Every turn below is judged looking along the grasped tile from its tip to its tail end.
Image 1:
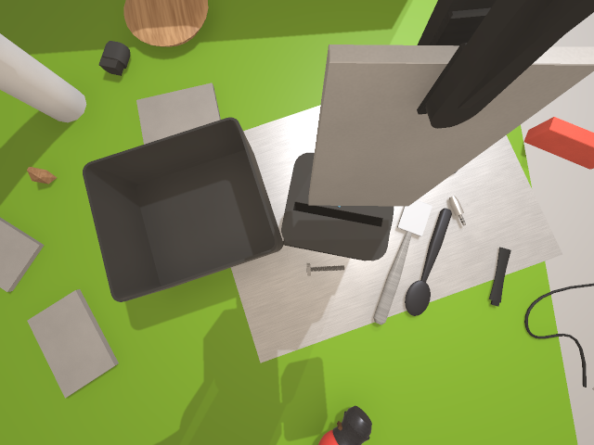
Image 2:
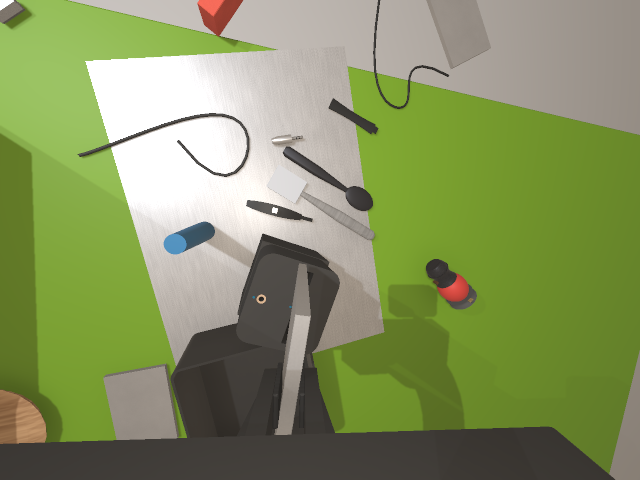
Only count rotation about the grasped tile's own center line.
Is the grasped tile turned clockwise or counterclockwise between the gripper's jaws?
Counterclockwise
